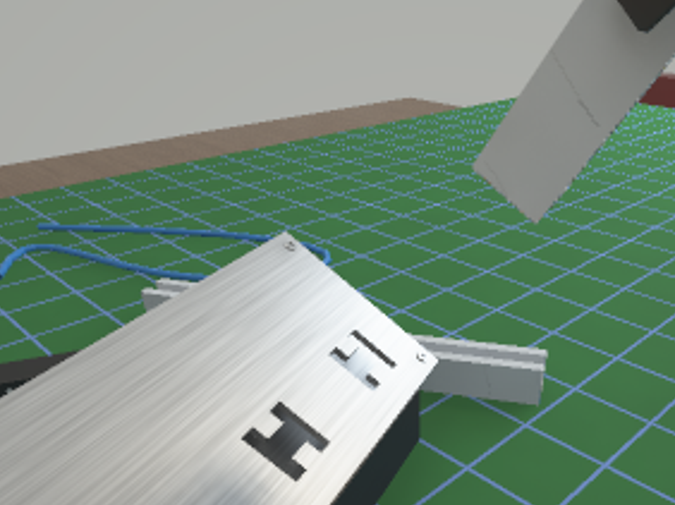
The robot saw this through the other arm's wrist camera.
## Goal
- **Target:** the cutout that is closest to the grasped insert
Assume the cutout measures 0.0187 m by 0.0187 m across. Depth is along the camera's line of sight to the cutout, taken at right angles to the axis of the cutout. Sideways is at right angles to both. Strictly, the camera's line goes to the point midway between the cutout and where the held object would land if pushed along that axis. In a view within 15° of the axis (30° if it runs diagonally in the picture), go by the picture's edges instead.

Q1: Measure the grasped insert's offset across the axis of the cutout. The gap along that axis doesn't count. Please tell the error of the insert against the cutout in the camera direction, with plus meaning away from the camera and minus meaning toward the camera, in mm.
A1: -15.6 mm
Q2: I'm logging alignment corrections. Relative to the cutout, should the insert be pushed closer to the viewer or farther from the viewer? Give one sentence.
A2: It should be pushed farther from the viewer.
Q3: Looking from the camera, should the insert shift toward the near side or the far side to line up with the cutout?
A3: Far side
